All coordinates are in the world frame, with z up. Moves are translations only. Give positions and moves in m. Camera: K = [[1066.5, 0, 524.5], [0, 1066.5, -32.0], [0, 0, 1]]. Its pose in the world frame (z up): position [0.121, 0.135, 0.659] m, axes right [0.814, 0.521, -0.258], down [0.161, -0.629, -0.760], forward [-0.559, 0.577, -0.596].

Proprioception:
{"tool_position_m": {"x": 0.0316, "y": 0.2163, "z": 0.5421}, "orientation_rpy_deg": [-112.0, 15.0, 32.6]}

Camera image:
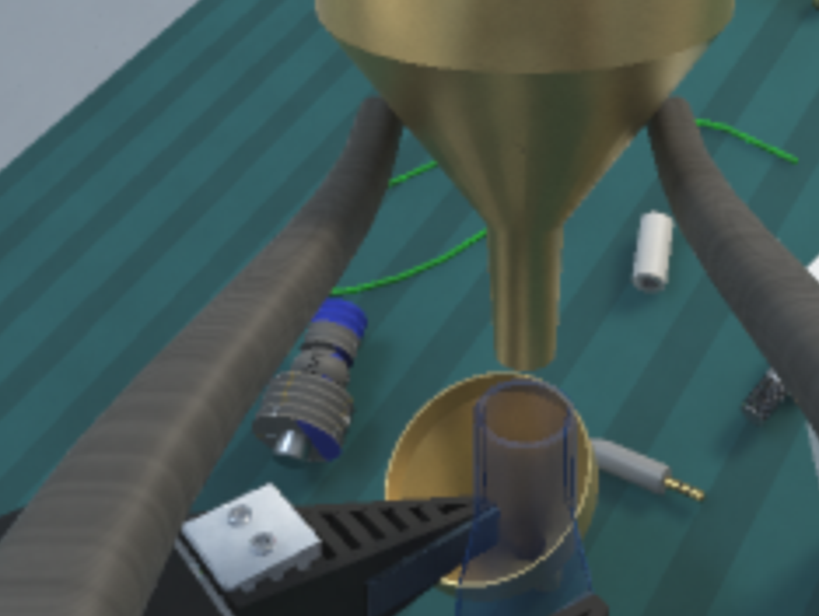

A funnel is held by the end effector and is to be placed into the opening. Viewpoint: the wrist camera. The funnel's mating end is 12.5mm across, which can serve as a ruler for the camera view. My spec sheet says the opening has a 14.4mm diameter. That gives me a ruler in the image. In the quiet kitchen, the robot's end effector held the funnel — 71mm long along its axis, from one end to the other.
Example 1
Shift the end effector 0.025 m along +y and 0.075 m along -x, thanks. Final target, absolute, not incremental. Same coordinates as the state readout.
{"x": -0.0434, "y": 0.2413, "z": 0.5421}

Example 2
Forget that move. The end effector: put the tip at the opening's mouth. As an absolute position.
{"x": 0.0316, "y": 0.2111, "z": 0.5316}
